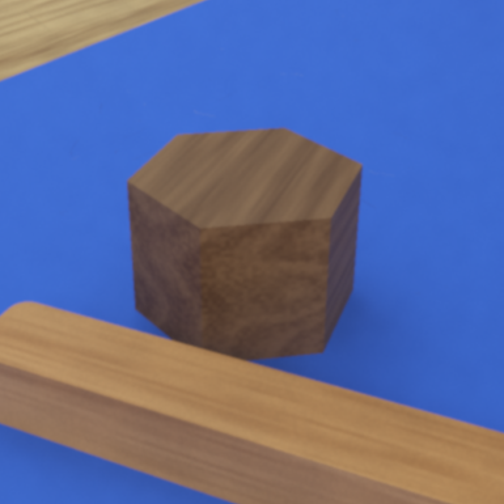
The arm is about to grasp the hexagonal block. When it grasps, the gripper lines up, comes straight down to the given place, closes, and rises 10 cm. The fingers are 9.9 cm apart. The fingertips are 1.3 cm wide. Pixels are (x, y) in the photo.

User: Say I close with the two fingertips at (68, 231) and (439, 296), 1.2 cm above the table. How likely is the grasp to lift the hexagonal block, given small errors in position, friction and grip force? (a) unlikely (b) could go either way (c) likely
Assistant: c
